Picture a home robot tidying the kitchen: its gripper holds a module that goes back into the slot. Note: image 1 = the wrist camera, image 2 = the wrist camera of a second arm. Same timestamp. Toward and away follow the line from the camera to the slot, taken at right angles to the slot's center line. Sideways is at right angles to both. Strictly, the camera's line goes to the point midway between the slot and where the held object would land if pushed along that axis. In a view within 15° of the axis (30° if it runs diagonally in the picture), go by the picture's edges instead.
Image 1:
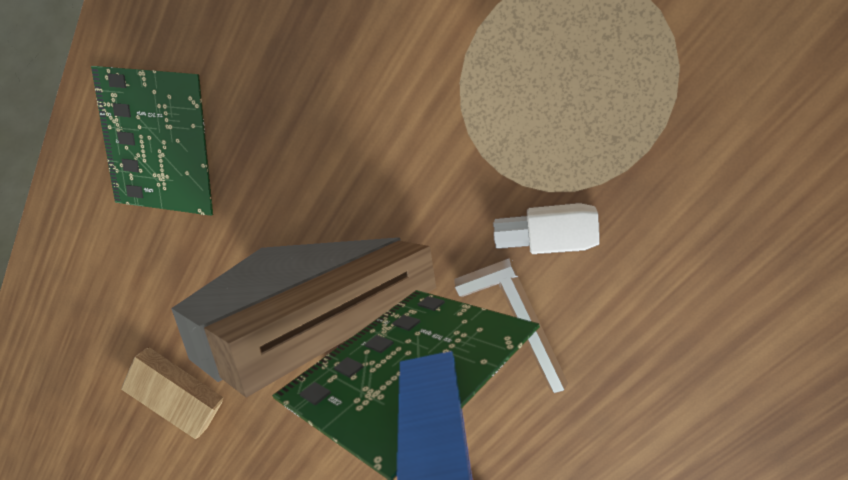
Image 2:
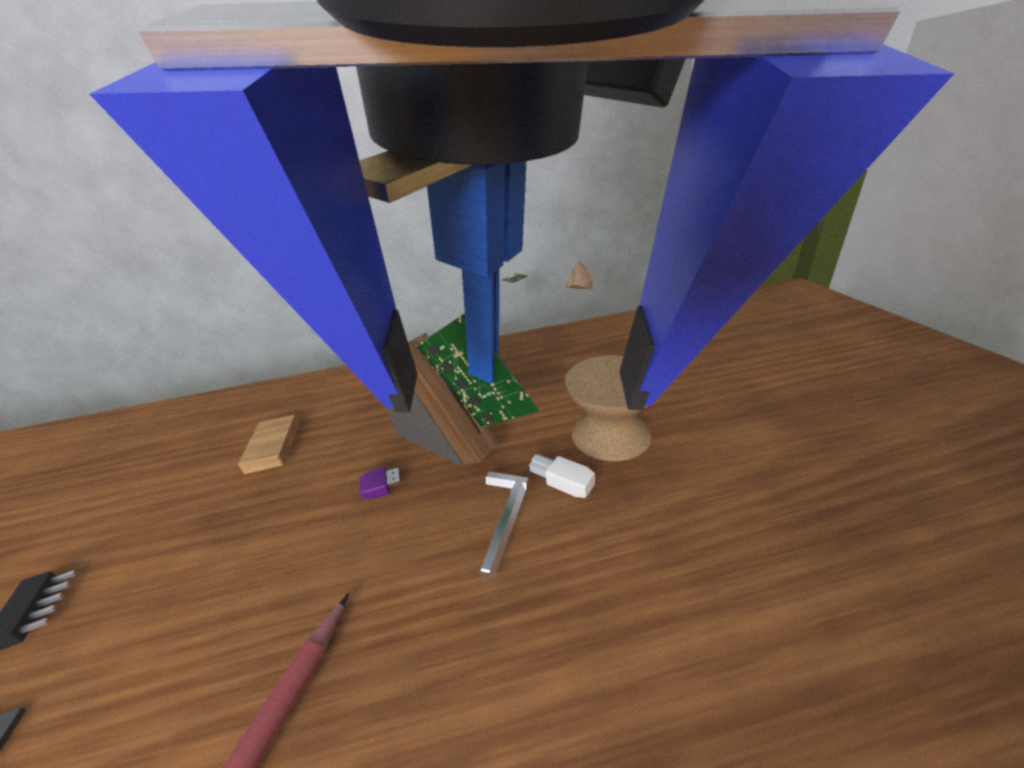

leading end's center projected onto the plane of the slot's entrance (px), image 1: (336, 330)
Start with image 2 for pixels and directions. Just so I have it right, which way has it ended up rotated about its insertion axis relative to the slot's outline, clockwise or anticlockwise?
Anticlockwise
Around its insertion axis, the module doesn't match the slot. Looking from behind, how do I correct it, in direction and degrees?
Clockwise by 7°
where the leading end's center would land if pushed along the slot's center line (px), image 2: (441, 390)
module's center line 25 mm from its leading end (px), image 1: (398, 356)
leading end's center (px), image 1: (353, 337)
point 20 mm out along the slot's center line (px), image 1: (376, 319)
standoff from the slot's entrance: 11 mm
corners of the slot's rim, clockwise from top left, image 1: (261, 346), (406, 271), (407, 277), (263, 352)
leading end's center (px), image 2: (449, 387)
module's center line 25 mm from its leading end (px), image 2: (470, 378)
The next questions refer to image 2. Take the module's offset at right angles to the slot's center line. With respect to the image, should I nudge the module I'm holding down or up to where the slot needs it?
down
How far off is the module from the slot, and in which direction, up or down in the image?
4 mm up
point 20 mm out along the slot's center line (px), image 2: (469, 385)
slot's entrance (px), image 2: (453, 391)
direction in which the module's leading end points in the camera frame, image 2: [-0.62, 0.23, 0.75]
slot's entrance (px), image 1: (343, 307)
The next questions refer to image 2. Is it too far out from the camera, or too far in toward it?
Too far in toward the camera, 8 mm.
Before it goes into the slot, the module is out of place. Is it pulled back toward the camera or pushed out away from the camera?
Pulled back
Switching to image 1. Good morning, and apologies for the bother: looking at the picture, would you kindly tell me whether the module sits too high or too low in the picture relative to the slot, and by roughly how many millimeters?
Too low, by 9 mm
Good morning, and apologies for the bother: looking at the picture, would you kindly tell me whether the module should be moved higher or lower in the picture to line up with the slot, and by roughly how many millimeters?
Higher, by 9 mm
